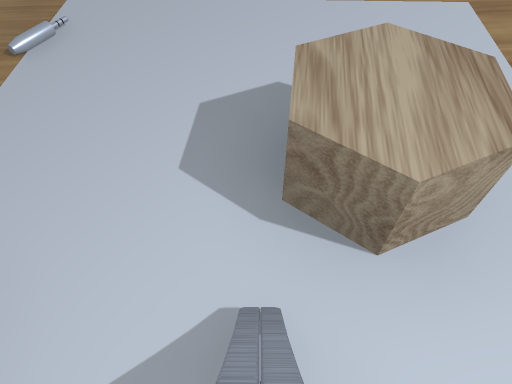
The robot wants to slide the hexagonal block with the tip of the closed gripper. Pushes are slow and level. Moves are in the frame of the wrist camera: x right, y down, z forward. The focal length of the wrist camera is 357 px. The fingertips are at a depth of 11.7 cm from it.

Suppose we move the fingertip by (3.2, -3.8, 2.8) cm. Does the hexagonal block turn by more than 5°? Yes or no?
No

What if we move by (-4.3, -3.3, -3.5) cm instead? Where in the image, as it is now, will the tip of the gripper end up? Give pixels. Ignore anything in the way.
(74, 222)

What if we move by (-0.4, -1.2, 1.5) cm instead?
(248, 268)
